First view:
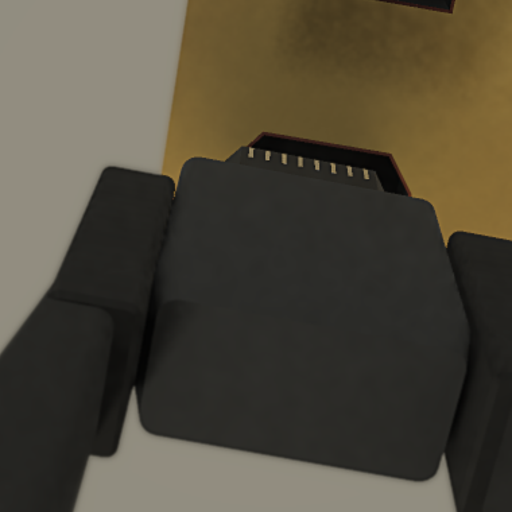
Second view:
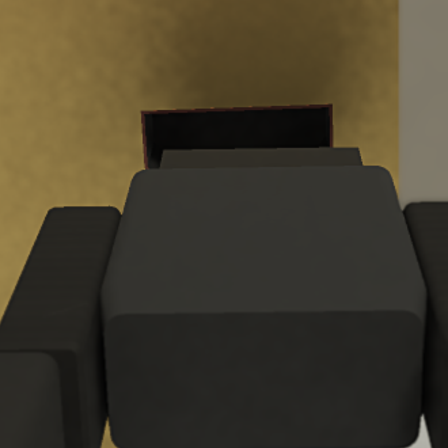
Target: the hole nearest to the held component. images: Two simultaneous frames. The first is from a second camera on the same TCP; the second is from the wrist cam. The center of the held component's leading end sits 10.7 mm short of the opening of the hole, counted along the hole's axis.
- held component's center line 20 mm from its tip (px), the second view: (262, 257)
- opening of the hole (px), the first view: (318, 188)
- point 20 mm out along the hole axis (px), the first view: (321, 246)
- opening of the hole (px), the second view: (238, 154)
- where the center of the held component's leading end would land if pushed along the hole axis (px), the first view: (298, 173)
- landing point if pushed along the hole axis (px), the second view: (261, 165)
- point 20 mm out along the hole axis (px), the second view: (236, 209)
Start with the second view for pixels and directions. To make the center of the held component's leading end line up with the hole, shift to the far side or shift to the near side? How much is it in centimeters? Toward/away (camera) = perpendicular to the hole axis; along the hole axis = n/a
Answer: 0.14 cm to the near side
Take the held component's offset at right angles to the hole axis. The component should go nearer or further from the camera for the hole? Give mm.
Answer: Nearer, 1.4 mm.
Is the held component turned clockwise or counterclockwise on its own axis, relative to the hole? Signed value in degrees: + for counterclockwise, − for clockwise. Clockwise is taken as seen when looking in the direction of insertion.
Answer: -1
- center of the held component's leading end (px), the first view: (299, 202)
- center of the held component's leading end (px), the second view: (261, 193)
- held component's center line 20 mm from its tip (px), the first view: (299, 266)
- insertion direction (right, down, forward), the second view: [0.01, -0.34, 0.94]
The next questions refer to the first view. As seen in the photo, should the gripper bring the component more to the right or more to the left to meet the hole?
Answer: It should bring it more to the right.
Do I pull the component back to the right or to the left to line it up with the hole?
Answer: right
